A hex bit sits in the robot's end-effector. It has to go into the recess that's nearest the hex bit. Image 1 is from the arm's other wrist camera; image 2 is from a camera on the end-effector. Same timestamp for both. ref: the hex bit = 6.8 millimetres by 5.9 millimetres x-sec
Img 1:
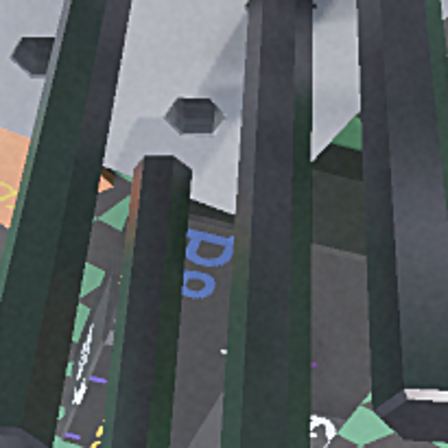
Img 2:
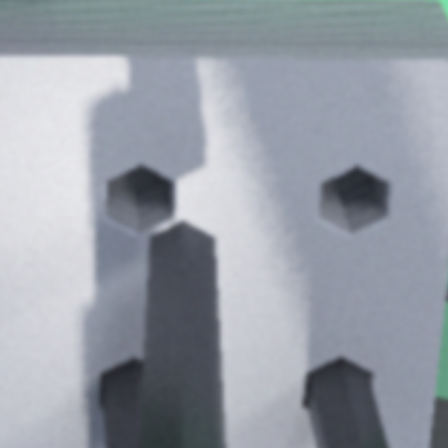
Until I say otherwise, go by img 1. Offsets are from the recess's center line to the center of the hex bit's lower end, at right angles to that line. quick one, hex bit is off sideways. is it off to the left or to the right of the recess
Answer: to the left
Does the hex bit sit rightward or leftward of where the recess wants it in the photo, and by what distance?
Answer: Leftward, 3.1 mm
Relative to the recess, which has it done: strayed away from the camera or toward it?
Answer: toward
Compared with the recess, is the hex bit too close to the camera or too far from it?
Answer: Too close
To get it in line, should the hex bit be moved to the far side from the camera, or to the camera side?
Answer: To the far side from the camera, 1.2 mm.
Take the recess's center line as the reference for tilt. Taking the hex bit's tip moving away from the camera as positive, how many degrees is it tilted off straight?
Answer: -9°
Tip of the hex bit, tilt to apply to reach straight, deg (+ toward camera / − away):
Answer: -9°
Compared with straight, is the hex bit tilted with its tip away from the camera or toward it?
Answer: It's tilted with its tip toward the camera.
